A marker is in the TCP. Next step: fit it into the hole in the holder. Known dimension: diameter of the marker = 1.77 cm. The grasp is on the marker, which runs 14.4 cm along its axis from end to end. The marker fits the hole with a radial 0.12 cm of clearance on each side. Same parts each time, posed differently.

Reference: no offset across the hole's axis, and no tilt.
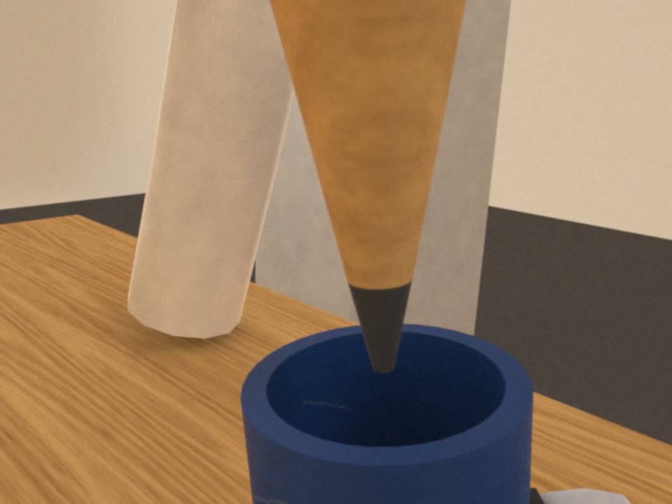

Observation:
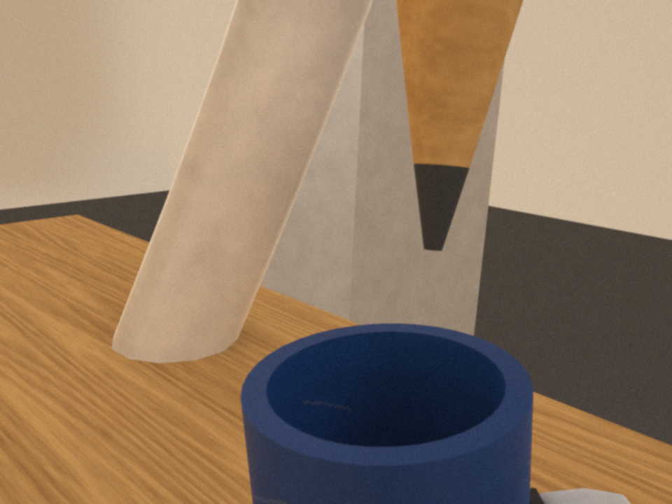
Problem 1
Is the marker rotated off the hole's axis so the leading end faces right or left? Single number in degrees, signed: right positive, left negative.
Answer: -7
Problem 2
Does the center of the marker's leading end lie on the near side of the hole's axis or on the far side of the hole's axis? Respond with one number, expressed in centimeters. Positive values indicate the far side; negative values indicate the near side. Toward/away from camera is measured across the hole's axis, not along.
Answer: +1.1
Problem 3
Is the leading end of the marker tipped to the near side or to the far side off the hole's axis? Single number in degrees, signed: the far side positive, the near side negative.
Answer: -11
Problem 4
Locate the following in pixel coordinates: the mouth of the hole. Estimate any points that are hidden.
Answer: (383, 378)
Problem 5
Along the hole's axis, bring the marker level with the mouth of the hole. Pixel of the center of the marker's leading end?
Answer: (434, 328)
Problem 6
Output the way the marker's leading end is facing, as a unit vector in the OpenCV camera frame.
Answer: [-0.08, 0.99, 0.11]

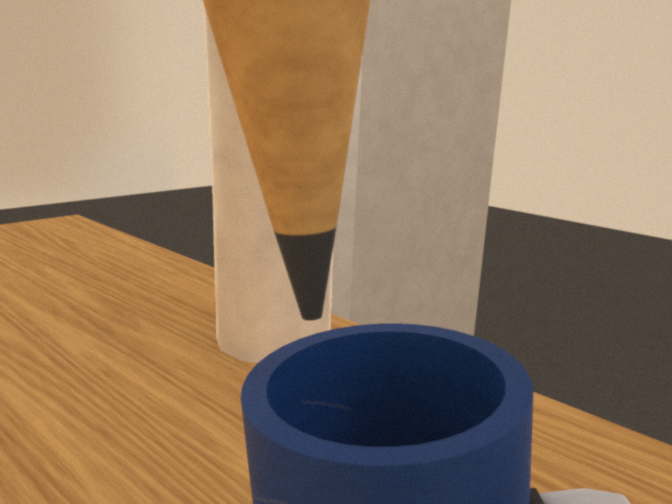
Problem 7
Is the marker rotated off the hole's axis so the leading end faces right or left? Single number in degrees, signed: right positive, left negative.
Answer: 0
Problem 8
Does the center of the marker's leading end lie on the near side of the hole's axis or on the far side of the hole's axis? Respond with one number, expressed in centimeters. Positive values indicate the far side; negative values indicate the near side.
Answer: +0.3
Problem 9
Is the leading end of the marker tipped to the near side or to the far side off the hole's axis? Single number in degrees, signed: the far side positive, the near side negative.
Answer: 0
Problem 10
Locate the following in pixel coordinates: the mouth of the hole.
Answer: (383, 378)
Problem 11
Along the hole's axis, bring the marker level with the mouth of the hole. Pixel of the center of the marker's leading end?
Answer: (315, 368)
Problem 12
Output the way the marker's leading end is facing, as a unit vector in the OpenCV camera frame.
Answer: [0.06, 0.96, 0.28]

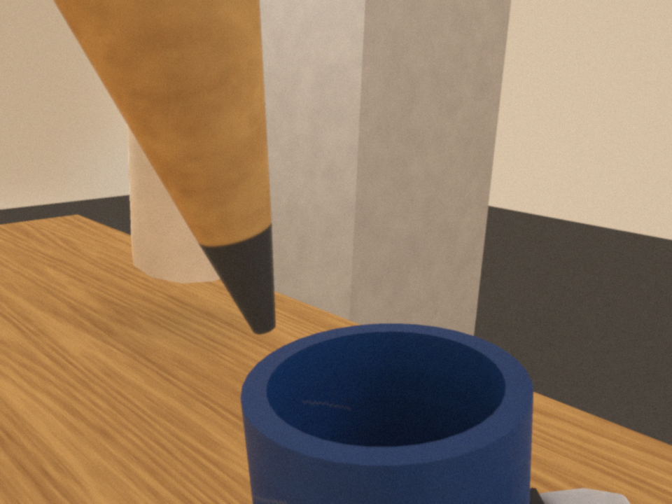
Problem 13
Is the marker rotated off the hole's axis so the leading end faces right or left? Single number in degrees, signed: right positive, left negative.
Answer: +9
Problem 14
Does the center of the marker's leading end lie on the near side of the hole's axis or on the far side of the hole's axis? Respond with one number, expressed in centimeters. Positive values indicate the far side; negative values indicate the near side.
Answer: -0.5
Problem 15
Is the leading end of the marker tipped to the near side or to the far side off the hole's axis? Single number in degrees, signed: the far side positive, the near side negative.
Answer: +7
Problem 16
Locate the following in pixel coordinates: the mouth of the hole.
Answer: (383, 378)
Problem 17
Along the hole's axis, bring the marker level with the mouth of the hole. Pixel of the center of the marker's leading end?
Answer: (272, 415)
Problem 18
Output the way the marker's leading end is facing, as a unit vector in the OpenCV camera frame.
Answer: [0.21, 0.89, 0.40]

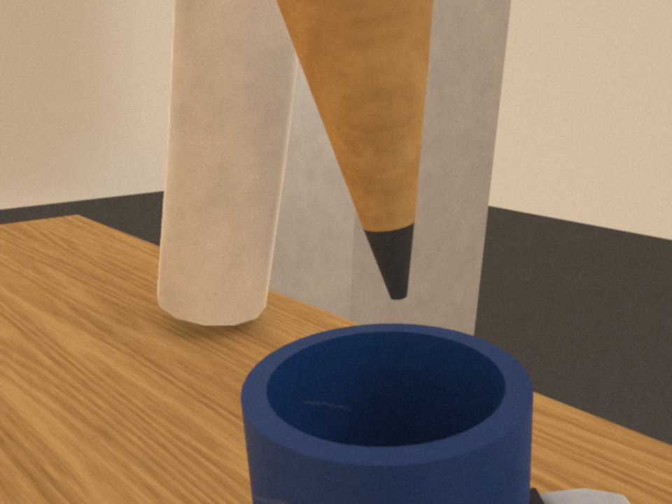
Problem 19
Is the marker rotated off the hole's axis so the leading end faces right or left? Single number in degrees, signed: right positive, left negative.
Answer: +6
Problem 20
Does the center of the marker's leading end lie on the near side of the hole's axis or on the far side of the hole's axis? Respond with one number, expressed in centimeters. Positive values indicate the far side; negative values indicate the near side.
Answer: +1.4
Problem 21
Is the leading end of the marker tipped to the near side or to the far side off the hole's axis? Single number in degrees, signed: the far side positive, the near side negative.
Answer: +2
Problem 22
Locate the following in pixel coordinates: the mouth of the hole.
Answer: (383, 378)
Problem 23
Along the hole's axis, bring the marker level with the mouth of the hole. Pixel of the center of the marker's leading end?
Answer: (399, 317)
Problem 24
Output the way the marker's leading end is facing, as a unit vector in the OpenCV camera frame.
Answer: [0.16, 0.94, 0.31]

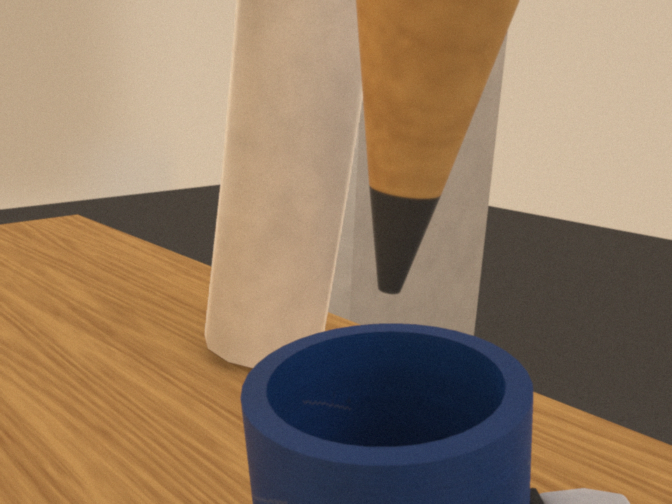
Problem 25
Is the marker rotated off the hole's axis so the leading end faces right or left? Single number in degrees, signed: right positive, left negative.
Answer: -10
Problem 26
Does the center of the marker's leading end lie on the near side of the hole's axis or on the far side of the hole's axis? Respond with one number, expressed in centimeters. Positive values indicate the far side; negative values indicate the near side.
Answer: -0.2
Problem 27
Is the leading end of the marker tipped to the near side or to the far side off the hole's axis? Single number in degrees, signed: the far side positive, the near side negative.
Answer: +3
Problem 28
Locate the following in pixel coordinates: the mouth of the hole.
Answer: (383, 378)
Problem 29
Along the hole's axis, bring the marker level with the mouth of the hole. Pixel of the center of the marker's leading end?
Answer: (393, 392)
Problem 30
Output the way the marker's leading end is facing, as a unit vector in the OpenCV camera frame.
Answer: [-0.11, 0.93, 0.34]
